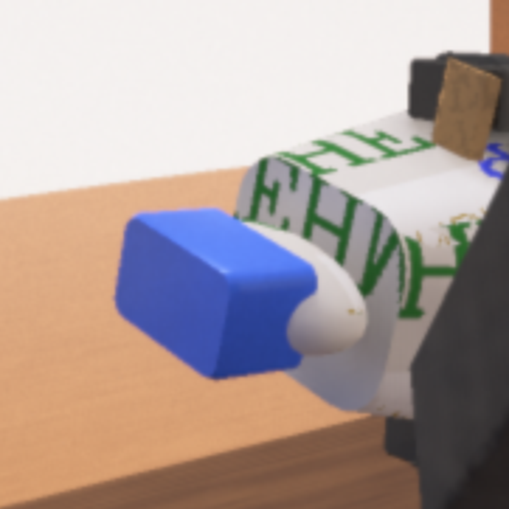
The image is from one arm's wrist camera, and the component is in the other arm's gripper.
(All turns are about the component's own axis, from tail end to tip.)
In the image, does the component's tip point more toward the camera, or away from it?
Toward

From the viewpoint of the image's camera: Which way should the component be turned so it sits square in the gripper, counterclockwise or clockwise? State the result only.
Counterclockwise
